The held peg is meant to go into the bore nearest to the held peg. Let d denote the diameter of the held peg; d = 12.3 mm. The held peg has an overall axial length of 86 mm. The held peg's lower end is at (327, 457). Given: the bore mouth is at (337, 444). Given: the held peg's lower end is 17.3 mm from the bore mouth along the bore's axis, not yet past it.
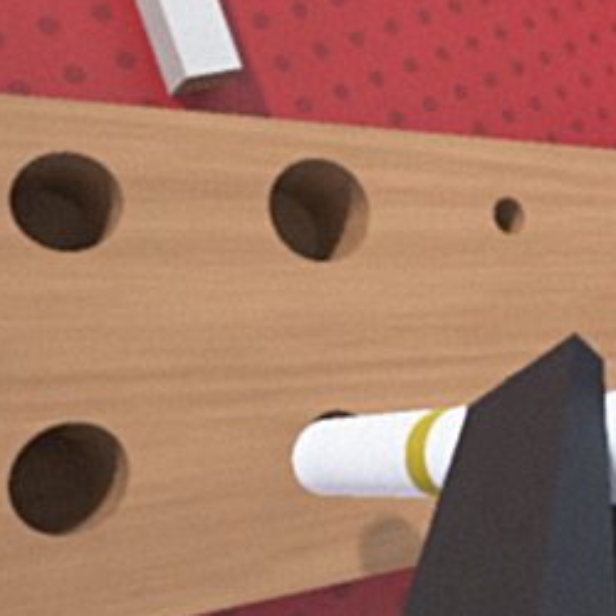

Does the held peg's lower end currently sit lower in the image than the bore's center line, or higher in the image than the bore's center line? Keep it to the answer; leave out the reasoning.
Lower
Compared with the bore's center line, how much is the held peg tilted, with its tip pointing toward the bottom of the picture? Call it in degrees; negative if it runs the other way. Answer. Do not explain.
-2
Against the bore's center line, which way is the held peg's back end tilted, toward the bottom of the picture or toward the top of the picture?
Down
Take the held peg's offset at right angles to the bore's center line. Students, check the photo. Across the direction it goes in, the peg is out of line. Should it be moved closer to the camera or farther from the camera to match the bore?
Farther
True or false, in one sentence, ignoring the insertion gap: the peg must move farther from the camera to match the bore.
True, it must move farther from the camera.
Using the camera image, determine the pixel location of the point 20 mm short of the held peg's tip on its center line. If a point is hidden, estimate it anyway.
(384, 455)
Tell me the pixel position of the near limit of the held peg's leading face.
(293, 461)
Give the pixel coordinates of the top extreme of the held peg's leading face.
(326, 420)
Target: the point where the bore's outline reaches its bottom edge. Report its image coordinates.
(339, 478)
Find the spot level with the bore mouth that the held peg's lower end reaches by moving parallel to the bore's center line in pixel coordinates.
(287, 461)
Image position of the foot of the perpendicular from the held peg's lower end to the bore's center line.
(378, 438)
